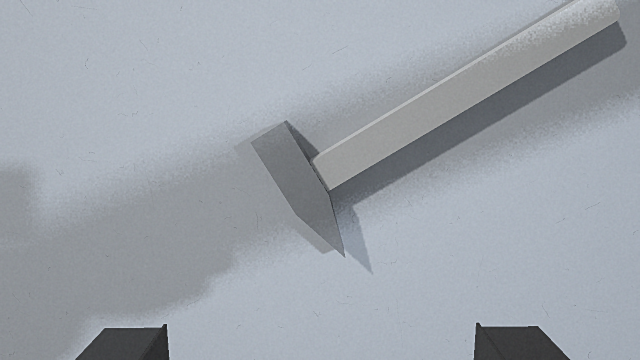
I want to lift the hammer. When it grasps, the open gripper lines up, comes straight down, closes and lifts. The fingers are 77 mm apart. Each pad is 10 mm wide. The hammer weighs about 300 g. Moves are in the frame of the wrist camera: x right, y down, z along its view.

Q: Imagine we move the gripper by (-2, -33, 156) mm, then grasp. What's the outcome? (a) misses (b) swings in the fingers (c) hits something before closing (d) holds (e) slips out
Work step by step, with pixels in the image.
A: Open fingertips: (253, 192) and (380, 192)
Their height above the table: 10 mm
Way in: clear.
The fingers overlap it by 13 mm from their tips.
Width at the pads: 29 mm
Once gripped, the pads press on it about 15° from head-on.
Weight: about 300 g
Center of mass: (319, 170), 15 mm horizontally from the middle of where it's gripped
The pads can hold that.
Answer: d

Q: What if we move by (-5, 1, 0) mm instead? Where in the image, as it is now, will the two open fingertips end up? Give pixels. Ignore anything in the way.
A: (150, 346) and (456, 345)

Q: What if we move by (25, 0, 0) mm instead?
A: (266, 342) and (572, 341)
